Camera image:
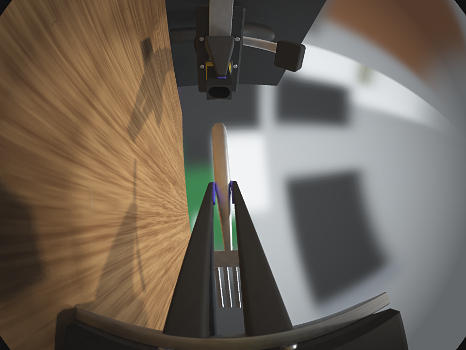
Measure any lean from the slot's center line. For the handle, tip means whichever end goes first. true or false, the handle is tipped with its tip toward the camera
true
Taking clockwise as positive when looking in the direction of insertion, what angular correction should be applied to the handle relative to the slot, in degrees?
15°
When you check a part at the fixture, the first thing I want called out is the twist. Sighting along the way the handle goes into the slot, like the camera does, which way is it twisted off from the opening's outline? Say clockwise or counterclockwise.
counterclockwise
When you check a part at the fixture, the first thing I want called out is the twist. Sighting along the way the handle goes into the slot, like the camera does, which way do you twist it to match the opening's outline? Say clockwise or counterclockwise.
clockwise
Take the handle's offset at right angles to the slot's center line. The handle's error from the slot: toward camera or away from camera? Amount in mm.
Away from camera, 20.6 mm.
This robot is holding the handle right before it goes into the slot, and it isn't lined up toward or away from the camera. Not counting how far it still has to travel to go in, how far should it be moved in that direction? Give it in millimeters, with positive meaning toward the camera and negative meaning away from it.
+20.6 mm
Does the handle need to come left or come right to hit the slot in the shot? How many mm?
Right, 1.3 mm
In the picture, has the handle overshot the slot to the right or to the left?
It has overshot to the left.
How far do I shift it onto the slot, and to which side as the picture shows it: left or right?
1.3 mm to the right
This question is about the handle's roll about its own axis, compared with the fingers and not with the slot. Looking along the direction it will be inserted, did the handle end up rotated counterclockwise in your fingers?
Yes
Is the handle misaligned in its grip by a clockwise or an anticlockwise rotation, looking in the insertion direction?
Anticlockwise
